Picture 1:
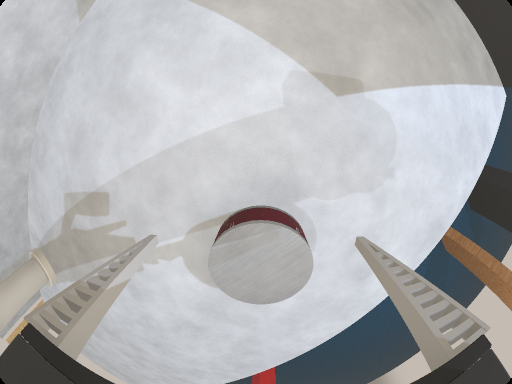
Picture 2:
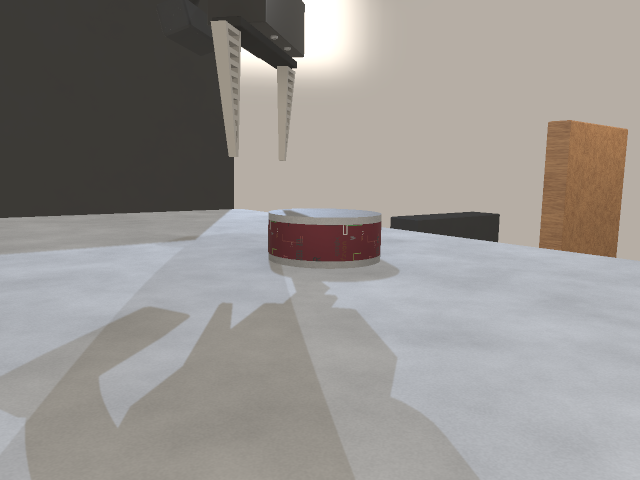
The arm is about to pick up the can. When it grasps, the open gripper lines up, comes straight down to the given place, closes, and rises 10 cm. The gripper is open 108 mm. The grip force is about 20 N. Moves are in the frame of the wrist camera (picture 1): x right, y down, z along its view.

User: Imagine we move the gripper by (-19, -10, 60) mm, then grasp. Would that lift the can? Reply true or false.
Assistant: false
